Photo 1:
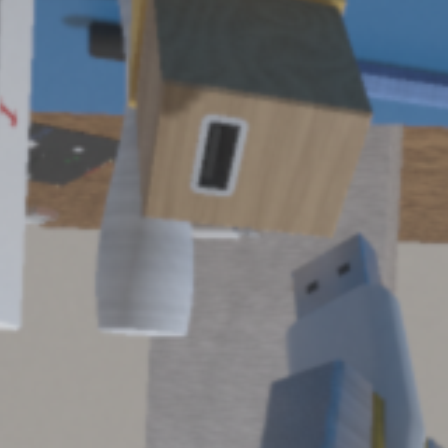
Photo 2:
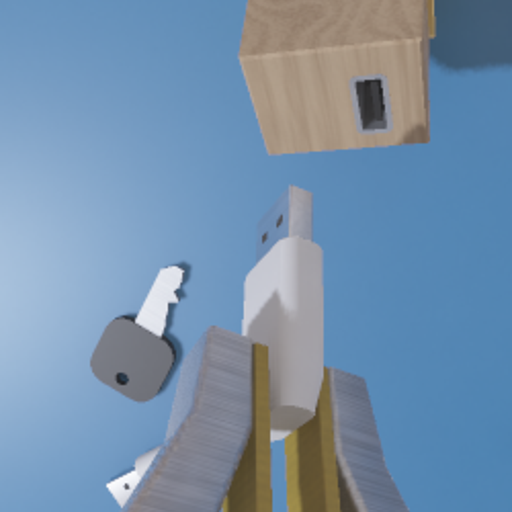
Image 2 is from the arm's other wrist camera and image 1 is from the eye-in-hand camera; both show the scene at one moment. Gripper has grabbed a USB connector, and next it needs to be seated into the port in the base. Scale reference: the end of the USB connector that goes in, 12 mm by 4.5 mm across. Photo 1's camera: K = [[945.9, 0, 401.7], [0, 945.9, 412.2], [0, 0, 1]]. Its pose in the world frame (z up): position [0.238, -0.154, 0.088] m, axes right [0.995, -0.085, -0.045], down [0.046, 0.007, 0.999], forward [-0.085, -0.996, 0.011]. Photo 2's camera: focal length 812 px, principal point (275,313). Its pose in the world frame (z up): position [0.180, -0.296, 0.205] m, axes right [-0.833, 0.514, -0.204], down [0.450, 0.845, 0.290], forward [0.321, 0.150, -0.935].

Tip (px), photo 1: (333,260)
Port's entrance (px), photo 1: (218,156)
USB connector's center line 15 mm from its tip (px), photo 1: (343,334)
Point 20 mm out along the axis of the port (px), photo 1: (231,242)
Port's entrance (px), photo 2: (371,105)
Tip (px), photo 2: (284,207)
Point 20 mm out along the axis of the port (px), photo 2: (368,189)
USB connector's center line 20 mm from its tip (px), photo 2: (282,304)
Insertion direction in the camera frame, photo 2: [0.09, -0.85, 0.52]
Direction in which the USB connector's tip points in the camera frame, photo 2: [0.03, -0.84, 0.53]
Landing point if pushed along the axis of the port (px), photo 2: (294,114)
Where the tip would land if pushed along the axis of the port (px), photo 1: (310,166)

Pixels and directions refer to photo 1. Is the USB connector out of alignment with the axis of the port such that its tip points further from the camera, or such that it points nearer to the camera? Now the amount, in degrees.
Further, 1°

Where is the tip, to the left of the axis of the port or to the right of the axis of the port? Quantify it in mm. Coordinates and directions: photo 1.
Right, 13.8 mm

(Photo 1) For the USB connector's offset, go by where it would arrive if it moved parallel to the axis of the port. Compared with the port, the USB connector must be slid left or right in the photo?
Left

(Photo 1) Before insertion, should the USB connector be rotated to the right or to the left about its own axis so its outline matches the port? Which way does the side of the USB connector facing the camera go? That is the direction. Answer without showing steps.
Left

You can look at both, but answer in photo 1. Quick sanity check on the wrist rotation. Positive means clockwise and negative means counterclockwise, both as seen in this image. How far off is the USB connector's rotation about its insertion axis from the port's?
41°

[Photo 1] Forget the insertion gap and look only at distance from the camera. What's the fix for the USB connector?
Move it toward the camera.

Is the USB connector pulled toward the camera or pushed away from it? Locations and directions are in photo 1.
pushed

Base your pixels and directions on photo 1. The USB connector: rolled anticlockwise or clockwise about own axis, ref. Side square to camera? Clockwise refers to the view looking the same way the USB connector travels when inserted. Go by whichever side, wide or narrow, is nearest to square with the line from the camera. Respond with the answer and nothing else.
Anticlockwise
